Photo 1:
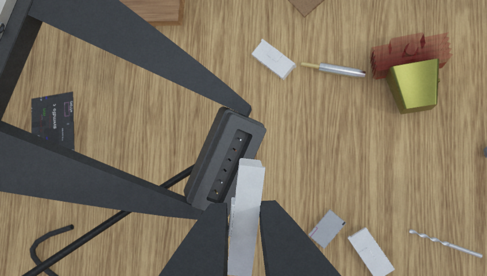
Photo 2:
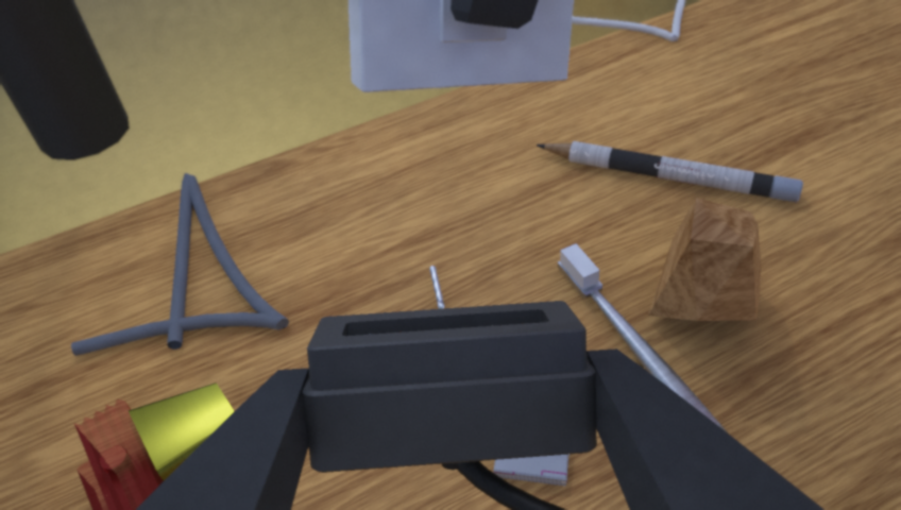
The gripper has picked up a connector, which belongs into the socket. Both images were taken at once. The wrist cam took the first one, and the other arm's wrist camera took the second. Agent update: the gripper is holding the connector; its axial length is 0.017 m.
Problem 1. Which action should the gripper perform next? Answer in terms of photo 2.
Swing the connector's rear end 4 deg left and 13 deg farther from the camera, pivoting on its leading end. Turn it 18 deg clockwise, as seen from its rear end. Shift the connector 5.7 mm left and 1.8 mm farther from the camera. Then slide it straight in.
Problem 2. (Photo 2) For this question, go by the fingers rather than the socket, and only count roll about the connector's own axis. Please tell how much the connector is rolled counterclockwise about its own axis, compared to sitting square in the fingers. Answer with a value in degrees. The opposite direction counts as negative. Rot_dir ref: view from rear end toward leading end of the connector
-9
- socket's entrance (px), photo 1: (229, 167)
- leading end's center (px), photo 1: (244, 206)
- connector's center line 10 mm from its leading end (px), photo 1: (245, 215)
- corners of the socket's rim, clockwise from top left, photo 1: (237, 128), (253, 135), (221, 205), (205, 199)
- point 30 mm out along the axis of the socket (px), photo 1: (244, 184)
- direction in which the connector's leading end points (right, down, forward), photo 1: [-0.02, -0.14, 0.99]
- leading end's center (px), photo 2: (461, 81)
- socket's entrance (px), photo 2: (445, 322)
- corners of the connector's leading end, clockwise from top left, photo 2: (350, 83), (547, 72), (568, 80), (362, 93)
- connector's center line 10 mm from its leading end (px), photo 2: (463, 24)
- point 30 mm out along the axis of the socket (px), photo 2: (435, 168)
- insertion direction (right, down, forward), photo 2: [0.06, 0.98, 0.20]
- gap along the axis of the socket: 45.4 mm
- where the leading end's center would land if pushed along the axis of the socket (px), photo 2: (475, 323)
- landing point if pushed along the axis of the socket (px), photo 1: (221, 176)
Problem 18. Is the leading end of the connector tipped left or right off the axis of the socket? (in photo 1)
right
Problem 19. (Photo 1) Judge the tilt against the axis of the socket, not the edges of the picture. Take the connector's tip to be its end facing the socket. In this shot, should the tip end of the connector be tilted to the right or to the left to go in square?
It should be tilted to the left.
